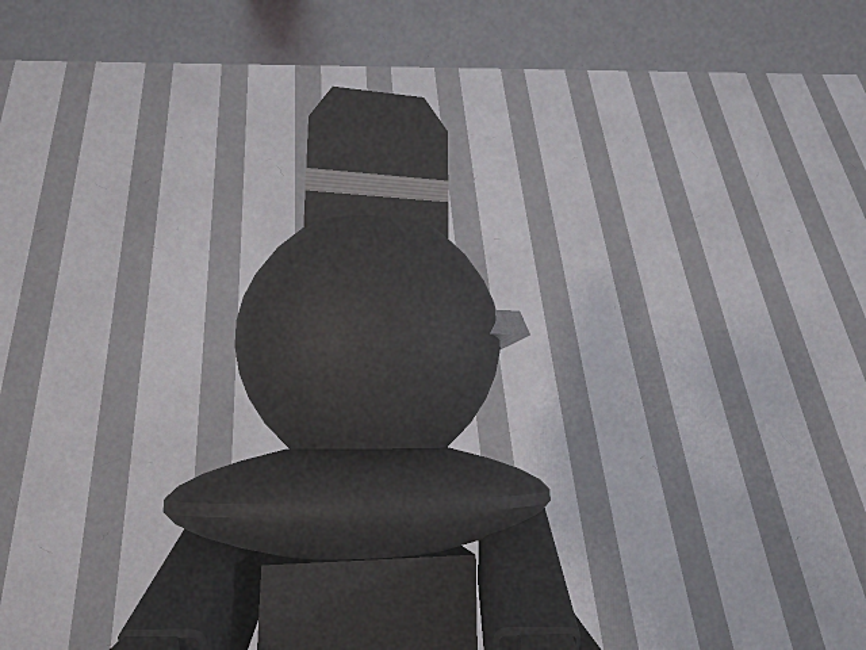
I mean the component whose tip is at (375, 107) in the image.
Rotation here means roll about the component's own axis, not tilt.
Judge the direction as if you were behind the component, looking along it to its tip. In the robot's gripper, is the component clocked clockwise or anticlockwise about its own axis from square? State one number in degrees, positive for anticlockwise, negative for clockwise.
-12
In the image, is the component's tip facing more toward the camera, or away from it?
Away
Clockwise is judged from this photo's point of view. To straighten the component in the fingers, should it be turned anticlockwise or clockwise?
Anticlockwise
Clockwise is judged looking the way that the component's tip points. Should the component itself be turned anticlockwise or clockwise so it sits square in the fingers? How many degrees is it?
Anticlockwise, 12°
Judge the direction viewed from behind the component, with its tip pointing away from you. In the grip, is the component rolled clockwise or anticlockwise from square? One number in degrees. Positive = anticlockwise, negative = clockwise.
-12
